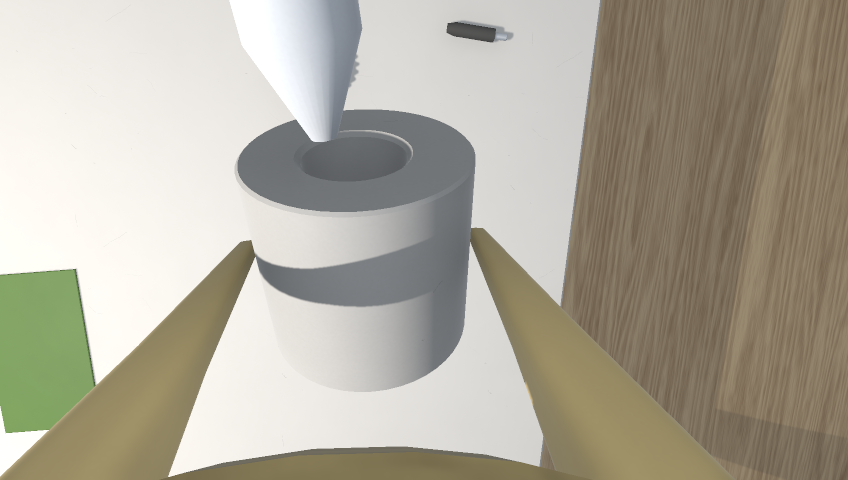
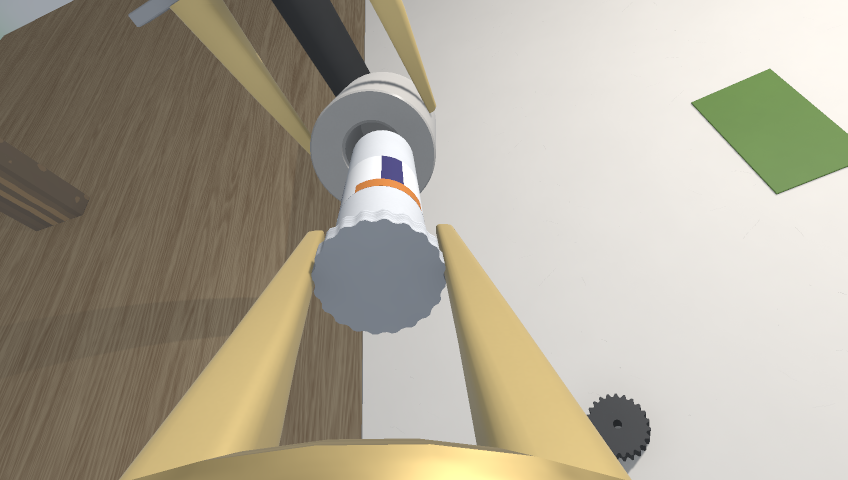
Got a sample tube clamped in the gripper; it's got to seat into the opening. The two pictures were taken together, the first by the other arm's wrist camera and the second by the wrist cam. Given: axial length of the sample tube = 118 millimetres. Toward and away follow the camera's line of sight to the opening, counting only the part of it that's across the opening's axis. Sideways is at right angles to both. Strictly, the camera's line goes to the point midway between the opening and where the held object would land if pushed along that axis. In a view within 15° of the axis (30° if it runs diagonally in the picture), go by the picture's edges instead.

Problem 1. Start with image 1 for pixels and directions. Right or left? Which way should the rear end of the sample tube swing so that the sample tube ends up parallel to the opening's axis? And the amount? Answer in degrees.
4.6° right
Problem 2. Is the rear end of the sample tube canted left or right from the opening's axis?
left
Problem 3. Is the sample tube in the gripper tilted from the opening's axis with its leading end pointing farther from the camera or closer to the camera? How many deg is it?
2.8° closer
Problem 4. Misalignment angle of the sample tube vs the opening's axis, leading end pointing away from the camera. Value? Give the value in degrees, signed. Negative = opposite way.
-2.8
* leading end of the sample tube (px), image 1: [324, 136]
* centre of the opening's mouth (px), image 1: [354, 153]
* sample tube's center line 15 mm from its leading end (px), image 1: [310, 73]
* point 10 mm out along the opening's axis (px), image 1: [350, 114]
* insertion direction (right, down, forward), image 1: [0.00, 0.81, 0.58]
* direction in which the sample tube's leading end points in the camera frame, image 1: [0.09, 0.83, 0.55]
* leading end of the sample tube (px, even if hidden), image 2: [383, 145]
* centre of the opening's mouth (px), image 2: [373, 151]
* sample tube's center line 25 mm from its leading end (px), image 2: [382, 162]
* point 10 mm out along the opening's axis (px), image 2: [370, 157]
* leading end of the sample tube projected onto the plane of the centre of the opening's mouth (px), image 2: [384, 142]
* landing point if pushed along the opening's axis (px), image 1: [326, 156]
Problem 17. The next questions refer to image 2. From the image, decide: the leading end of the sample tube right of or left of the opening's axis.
right
